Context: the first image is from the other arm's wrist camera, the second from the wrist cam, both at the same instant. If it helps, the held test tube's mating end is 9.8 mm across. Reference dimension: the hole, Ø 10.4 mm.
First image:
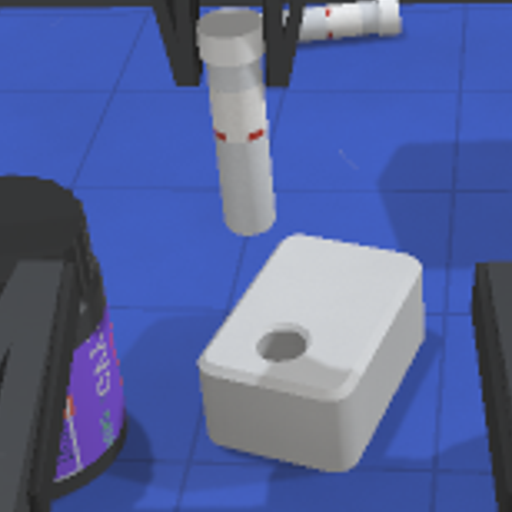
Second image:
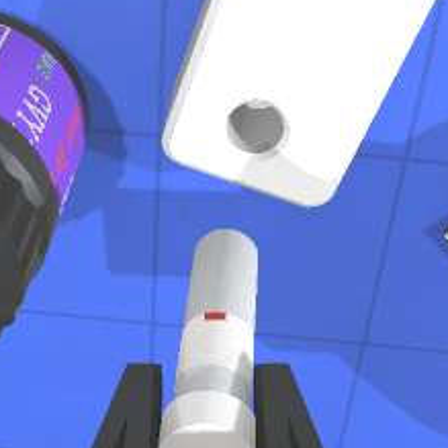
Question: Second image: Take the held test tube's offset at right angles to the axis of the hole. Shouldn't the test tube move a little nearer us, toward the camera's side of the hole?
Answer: Yes

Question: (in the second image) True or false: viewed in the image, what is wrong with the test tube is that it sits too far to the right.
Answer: False

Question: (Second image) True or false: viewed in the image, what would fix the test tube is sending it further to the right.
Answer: True

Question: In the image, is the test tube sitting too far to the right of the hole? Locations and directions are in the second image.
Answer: No
